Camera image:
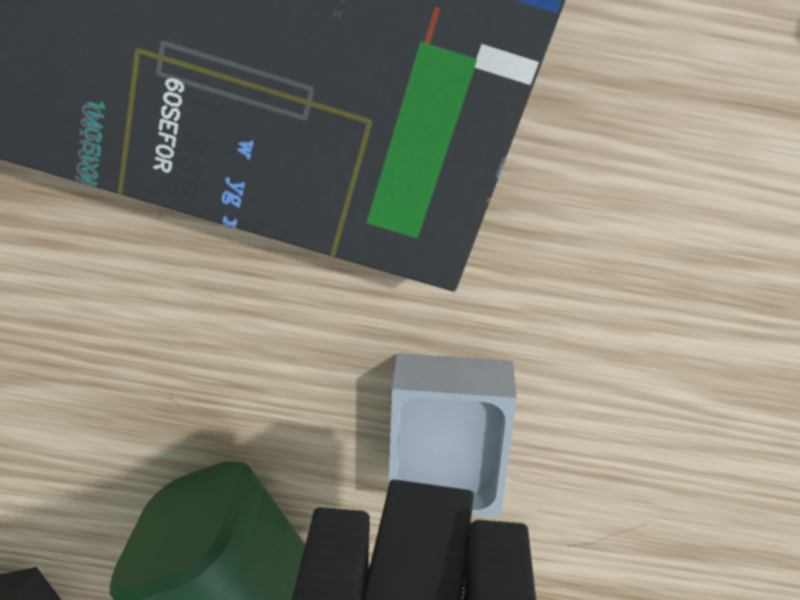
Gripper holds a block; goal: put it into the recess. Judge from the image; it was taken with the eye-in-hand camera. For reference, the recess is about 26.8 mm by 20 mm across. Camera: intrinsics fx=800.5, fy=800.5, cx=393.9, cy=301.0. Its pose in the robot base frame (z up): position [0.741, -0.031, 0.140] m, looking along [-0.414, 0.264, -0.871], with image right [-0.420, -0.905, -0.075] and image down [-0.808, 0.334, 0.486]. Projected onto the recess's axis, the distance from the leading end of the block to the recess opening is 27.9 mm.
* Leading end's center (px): (428, 528)
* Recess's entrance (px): (449, 456)
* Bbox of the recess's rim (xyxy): [395, 396, 508, 511]
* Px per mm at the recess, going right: 5.2
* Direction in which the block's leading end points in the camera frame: [0.17, -0.54, 0.83]
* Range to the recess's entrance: 15.8 cm
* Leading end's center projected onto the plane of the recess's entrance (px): (434, 419)
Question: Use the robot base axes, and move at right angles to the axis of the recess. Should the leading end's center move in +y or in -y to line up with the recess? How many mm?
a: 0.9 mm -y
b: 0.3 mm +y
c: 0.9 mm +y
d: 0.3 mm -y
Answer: c
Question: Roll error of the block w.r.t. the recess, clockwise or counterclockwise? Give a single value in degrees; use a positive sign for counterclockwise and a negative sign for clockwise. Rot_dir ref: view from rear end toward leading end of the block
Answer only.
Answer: 0
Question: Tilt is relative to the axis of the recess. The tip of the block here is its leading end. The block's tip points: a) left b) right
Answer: b
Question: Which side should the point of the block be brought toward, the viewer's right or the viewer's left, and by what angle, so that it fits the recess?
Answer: The viewer's left, 5°
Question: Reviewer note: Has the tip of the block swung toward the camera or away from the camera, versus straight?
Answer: The tip has swung 4° toward the camera.
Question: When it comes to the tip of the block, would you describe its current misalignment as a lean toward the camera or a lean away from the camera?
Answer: Toward
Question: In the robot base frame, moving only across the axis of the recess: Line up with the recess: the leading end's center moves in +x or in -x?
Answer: -x
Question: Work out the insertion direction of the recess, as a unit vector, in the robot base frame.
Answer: [0.00, 0.00, -1.00]
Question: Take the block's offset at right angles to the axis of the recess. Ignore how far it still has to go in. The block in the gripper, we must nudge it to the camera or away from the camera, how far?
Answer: Away from the camera, 8.7 mm.
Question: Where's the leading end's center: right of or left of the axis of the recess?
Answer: Left
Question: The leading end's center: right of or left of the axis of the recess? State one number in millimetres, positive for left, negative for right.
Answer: 3.1
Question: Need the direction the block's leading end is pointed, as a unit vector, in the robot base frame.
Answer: [0.02, -0.11, -0.99]
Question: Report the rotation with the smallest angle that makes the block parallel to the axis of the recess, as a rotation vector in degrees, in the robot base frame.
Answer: [6, 1, 0]
